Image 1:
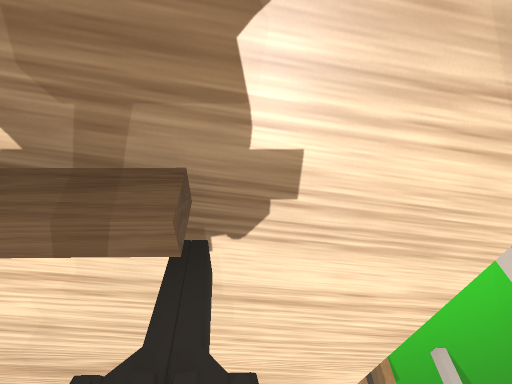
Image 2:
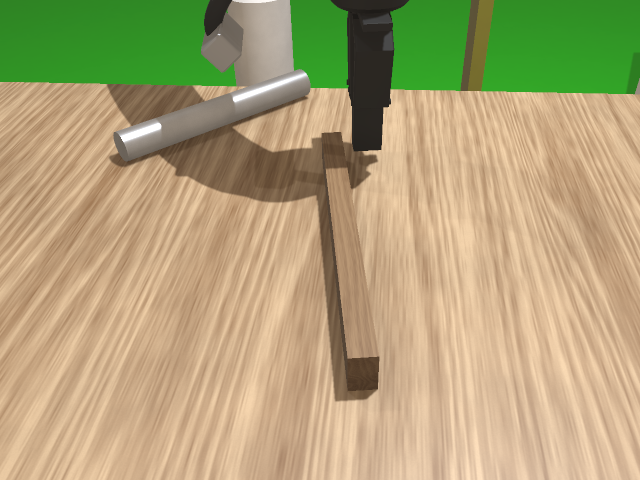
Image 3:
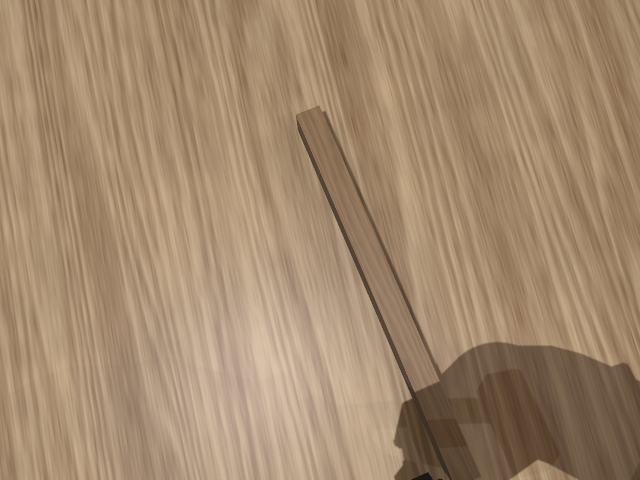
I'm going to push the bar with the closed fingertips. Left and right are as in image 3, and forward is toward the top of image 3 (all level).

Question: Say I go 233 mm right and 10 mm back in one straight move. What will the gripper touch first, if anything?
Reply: The bar
